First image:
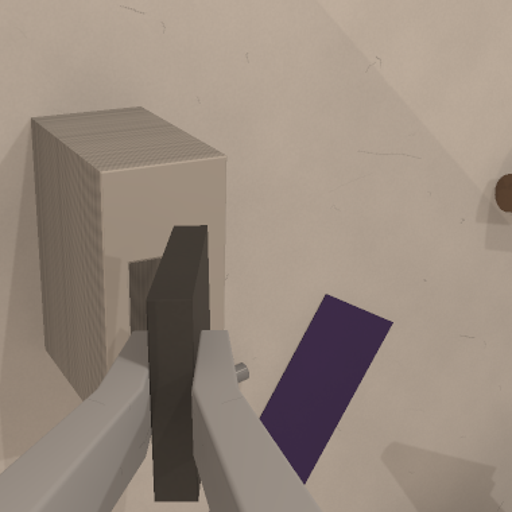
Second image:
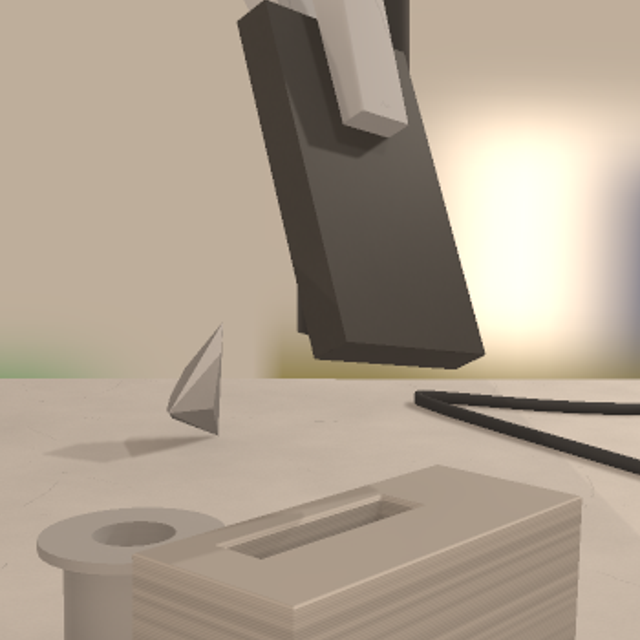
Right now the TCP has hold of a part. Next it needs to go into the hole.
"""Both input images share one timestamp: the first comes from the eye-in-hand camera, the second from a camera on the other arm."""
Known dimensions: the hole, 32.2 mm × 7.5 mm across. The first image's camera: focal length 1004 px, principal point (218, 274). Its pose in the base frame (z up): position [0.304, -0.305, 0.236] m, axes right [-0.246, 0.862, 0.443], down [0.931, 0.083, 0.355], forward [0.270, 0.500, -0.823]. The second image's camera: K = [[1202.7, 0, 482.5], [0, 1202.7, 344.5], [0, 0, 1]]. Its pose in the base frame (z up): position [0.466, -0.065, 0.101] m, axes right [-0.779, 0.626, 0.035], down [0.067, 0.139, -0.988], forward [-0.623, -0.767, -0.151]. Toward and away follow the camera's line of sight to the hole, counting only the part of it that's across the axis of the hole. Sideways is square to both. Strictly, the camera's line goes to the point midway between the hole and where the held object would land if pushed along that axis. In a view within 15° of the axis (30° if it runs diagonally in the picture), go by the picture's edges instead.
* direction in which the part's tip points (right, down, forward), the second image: [0.25, 0.93, -0.27]
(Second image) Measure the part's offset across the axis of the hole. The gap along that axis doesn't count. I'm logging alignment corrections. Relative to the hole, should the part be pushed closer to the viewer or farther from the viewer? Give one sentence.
It should be pushed closer to the viewer.
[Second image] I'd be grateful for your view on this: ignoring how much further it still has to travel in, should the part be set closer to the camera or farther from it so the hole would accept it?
closer
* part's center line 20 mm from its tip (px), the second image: (374, 235)
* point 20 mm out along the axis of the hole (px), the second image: (329, 384)
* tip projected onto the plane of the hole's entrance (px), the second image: (401, 502)
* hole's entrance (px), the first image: (147, 328)
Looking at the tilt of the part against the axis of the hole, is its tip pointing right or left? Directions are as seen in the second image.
right
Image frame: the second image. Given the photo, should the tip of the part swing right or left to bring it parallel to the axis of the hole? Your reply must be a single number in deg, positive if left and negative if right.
14
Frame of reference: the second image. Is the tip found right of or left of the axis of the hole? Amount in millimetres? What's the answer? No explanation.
11 mm right
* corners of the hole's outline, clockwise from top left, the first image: (130, 264), (162, 259), (163, 388), (133, 395)
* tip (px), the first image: (193, 302)
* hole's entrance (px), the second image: (326, 523)
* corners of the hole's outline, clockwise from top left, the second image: (221, 544), (381, 495), (419, 504), (261, 557)
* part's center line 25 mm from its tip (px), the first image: (185, 340)
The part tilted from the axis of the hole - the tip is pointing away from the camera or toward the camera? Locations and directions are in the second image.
toward
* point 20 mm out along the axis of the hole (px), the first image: (184, 367)
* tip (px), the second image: (405, 357)
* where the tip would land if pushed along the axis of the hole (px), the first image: (149, 264)
